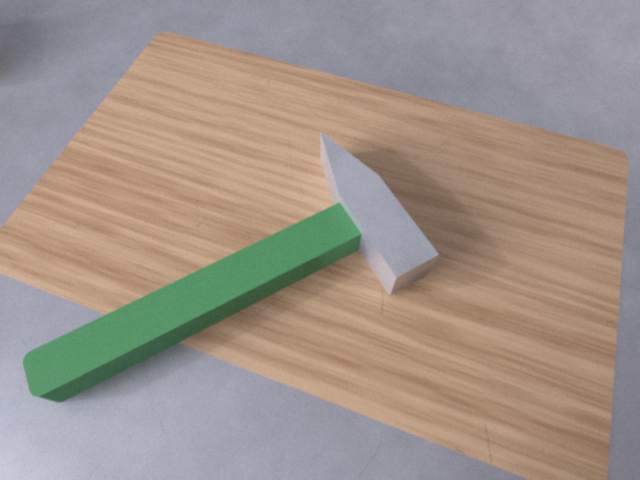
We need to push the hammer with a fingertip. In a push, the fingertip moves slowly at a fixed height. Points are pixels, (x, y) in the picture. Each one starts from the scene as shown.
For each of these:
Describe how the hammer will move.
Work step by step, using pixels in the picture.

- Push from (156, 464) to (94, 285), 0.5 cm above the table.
Center of mass: (356, 226)
Looking along the push, its line passes 13.6 cm left of the center of mass.
Pushing on the left turns it clockwise.
Answer: It slides, and turns clockwise by about 25° (seen from above).

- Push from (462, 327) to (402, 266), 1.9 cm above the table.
Center of mass: (356, 226)
The line of the push goes through the center of mass.
That leaves almost no lever to turn it.
Answer: It slides along with almost no turn.
